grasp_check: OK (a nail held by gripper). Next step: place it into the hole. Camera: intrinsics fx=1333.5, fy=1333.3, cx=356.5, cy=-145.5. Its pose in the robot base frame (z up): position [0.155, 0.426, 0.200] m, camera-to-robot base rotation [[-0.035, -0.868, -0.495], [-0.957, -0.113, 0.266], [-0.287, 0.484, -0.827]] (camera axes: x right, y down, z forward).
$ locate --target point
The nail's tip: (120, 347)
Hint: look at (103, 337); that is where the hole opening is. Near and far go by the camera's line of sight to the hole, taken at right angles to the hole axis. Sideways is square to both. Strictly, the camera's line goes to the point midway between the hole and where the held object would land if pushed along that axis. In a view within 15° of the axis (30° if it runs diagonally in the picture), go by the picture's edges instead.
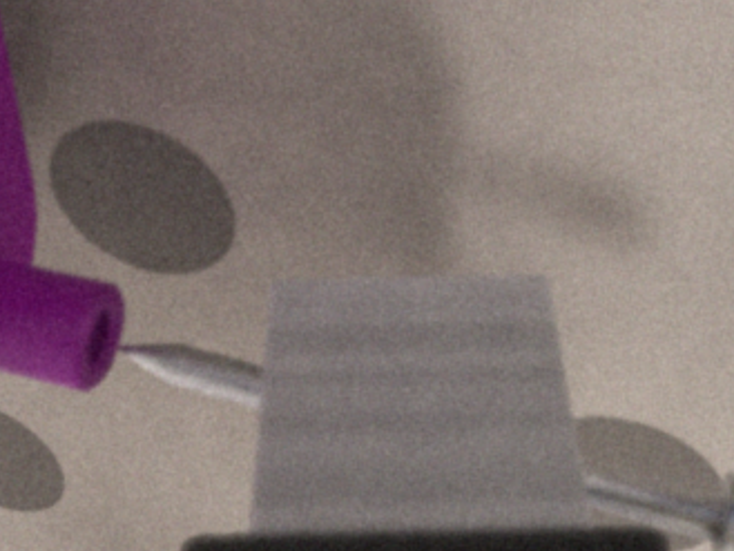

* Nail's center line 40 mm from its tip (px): (605, 487)
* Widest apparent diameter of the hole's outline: 58 px
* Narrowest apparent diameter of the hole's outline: 20 px
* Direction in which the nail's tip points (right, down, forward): [-0.96, -0.20, 0.19]
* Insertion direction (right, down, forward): [-0.96, -0.11, 0.27]
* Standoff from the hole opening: 1.5 mm
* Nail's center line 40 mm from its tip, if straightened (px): (610, 461)
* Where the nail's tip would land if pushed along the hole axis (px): (103, 343)
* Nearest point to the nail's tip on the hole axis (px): (120, 341)

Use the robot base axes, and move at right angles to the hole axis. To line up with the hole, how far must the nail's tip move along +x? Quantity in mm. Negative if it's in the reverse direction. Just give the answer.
0.5

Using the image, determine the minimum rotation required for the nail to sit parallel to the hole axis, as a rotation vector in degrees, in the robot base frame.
[-1, 0, 6]

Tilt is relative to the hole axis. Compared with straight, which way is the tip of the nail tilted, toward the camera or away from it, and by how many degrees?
Toward the camera, 6°

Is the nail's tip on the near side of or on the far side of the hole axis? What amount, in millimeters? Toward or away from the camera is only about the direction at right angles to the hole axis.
Far side, 0.3 mm

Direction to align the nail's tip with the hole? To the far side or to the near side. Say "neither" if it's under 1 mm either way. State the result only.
neither

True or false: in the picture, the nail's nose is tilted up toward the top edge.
True

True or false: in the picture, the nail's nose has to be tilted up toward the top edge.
False

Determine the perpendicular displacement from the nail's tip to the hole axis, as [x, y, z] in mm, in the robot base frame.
[0.5, 0.0, -0.1]

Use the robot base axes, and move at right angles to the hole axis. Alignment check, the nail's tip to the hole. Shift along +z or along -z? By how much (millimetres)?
-z, 0.1 mm

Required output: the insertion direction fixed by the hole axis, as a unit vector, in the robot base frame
[0.00, 1.00, 0.00]
